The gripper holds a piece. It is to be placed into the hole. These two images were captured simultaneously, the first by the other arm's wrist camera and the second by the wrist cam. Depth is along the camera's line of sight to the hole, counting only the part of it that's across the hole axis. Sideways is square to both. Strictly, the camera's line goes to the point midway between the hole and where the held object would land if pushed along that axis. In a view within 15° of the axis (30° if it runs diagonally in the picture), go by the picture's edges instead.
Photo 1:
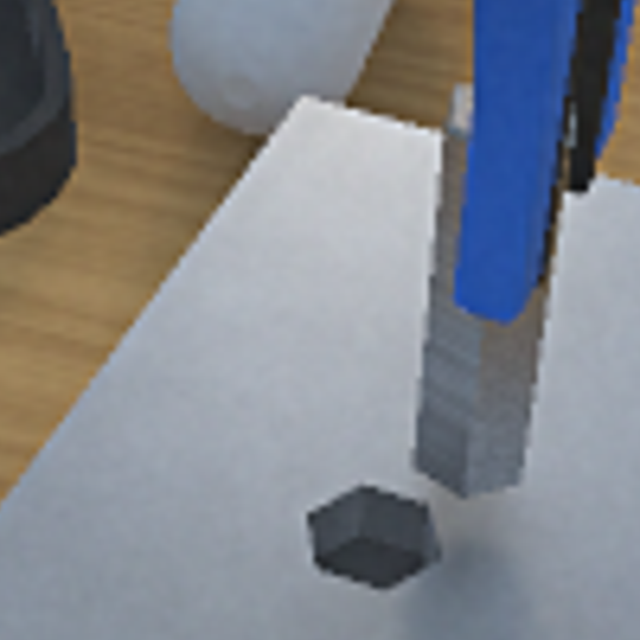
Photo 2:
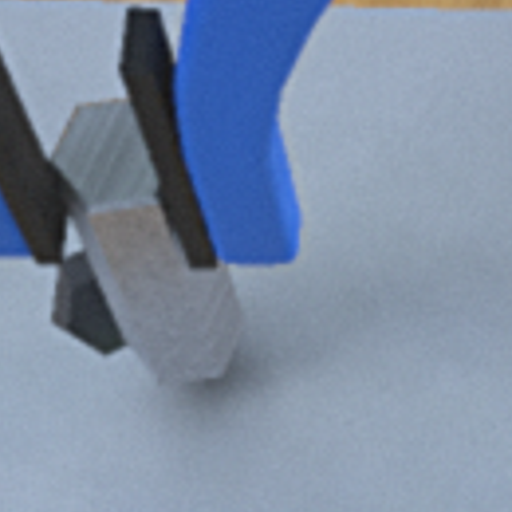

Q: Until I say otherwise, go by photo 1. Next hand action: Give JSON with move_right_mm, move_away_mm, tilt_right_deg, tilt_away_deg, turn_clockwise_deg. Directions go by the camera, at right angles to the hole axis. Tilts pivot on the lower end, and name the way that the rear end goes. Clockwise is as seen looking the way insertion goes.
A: {"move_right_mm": -7.0, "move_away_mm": -5.8, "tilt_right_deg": 0, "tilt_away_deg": 0, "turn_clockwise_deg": -18}
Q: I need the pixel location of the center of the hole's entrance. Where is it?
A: (373, 536)
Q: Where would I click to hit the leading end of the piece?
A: (469, 457)
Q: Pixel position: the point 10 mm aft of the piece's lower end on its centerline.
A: (481, 366)
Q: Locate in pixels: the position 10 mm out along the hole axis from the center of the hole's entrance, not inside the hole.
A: (380, 447)
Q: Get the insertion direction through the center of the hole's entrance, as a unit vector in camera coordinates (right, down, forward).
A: [-0.06, 0.73, 0.68]
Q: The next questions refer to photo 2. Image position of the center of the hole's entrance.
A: (113, 293)
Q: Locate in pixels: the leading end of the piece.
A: (186, 334)
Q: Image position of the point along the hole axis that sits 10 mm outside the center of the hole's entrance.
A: (91, 244)
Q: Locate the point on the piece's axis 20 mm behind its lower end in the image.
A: (147, 232)
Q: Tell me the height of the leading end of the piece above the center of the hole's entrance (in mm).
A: 4.1
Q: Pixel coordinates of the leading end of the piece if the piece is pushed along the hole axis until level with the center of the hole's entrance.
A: (193, 352)
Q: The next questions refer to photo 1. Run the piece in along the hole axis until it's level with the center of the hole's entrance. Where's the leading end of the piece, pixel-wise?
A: (465, 492)
